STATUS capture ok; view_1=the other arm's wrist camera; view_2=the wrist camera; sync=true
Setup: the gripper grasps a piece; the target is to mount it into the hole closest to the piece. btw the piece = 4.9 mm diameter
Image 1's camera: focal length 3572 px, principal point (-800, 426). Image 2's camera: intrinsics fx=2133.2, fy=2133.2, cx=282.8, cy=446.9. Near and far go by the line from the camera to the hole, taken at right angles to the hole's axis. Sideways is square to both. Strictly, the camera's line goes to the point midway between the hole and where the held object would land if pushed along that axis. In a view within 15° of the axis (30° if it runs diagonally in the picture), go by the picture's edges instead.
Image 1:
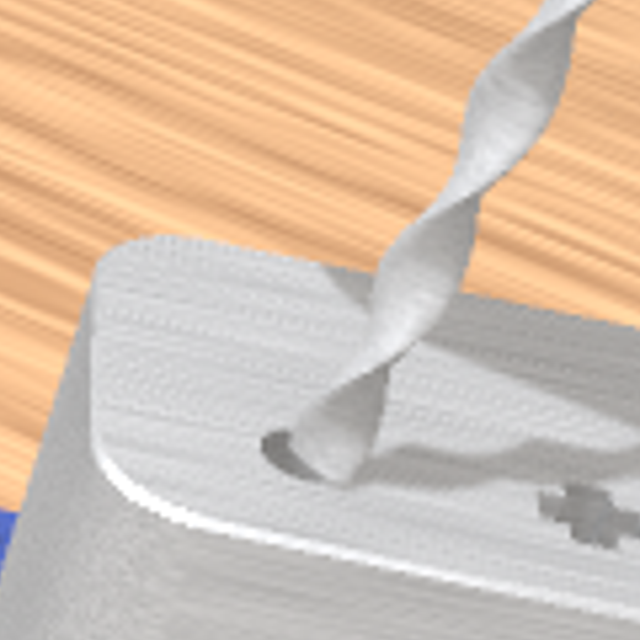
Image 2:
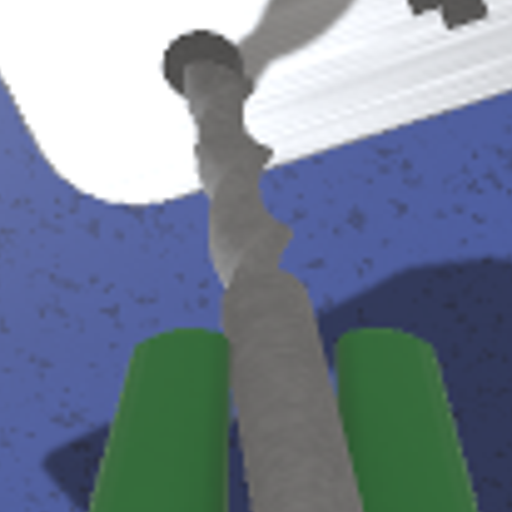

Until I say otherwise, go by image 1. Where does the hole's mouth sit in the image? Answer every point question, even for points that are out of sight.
(305, 455)

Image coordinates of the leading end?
(318, 463)

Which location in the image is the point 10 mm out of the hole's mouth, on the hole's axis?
(352, 328)

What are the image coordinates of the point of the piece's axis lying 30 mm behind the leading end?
(539, 51)

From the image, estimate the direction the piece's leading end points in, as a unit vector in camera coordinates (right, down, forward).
[-0.28, 0.82, 0.50]

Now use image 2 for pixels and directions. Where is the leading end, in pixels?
(218, 80)

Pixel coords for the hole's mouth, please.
(202, 66)

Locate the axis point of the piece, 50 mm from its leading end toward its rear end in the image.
(291, 433)

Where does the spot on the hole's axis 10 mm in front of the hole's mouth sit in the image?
(198, 143)

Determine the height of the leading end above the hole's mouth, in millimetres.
0.4 mm

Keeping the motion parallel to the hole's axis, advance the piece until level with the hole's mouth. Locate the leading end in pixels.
(218, 77)

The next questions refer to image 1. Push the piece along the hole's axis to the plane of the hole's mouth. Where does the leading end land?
(316, 468)

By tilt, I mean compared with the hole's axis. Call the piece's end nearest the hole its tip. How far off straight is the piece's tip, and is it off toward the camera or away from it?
9°, toward the camera

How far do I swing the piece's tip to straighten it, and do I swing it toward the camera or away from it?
9°, away from the camera

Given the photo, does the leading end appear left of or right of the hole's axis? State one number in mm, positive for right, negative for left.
0.9

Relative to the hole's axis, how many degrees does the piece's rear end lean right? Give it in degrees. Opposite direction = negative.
7

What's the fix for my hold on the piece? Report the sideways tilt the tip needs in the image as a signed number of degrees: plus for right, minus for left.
7°

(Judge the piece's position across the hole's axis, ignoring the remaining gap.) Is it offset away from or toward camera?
Toward

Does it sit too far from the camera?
No.

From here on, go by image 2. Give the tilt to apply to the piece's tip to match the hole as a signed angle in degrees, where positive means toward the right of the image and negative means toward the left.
+5°

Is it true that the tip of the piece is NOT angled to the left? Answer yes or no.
no
